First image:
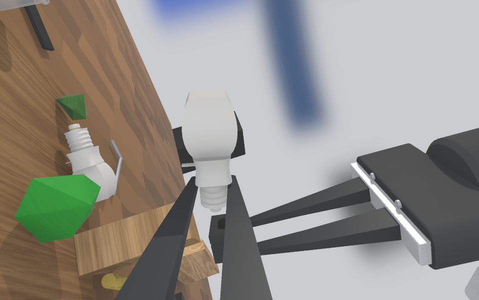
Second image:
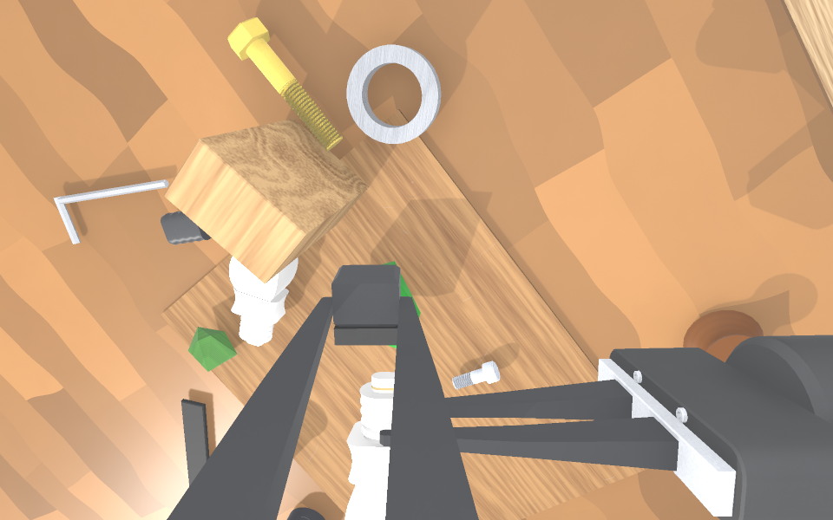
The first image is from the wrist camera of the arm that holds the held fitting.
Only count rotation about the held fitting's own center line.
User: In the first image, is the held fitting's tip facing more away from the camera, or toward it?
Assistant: Away

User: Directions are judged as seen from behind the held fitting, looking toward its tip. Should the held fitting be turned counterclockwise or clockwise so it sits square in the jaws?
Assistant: Clockwise

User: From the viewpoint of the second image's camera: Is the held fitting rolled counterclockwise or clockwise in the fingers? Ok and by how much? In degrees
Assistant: Clockwise, 6°

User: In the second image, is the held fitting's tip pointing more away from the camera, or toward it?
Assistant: Toward
